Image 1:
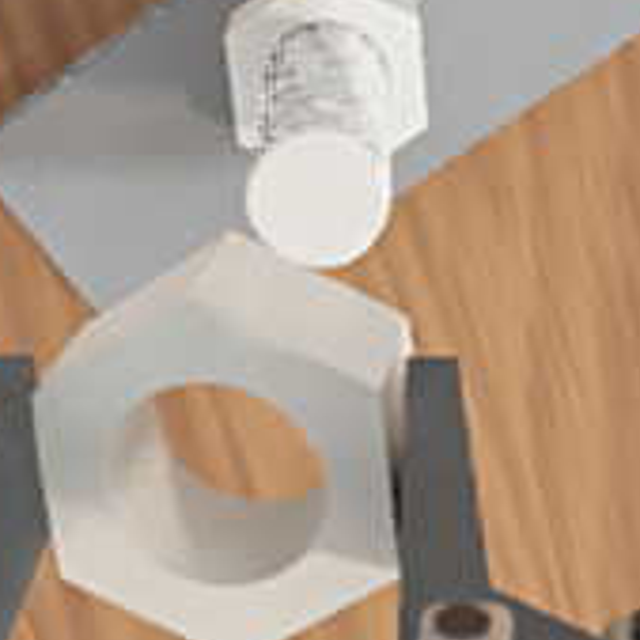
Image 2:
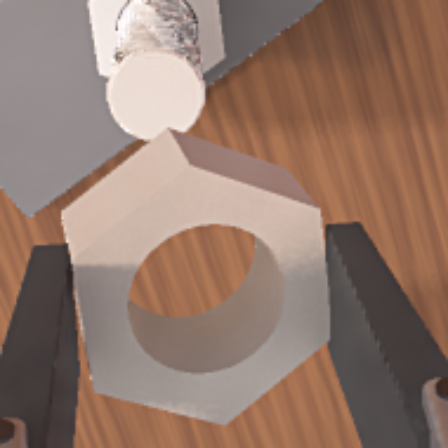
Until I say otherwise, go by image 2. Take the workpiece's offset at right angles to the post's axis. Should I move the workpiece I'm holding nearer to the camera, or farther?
I should move it nearer.
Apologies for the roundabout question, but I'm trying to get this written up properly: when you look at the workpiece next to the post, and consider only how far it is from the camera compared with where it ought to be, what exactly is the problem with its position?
It's too far from the camera
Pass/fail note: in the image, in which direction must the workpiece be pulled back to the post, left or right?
Left
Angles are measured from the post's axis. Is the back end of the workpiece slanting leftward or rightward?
It slants rightward.
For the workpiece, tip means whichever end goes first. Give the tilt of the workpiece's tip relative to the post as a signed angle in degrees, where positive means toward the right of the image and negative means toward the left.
-9°
